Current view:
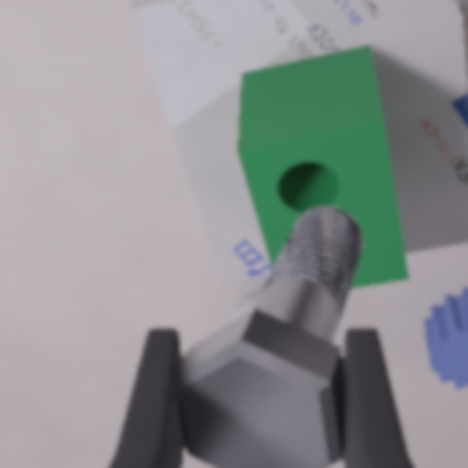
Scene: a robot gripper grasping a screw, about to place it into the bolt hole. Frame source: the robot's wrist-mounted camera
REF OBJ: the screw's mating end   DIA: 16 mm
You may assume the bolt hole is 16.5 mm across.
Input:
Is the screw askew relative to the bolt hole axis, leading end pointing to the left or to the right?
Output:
Right
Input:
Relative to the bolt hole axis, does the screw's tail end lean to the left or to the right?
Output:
Left
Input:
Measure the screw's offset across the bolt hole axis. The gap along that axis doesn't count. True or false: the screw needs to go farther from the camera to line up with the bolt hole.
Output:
True
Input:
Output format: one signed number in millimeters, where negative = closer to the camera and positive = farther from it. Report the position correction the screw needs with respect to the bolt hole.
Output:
16.1
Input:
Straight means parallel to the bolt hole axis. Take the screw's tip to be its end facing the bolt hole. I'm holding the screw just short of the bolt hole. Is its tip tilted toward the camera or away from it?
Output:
Away from the camera.
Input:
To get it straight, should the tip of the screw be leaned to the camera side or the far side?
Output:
Lean it 13.8° to the camera side.
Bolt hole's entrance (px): (308, 187)
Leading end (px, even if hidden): (328, 238)
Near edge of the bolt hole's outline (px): (306, 161)
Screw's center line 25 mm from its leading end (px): (306, 293)
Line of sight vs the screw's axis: 26.8 degrees
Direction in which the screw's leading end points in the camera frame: [0.27, -0.47, 0.84]
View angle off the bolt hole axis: 35.0 degrees
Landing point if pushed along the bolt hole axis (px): (320, 134)
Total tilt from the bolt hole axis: 18.0 degrees
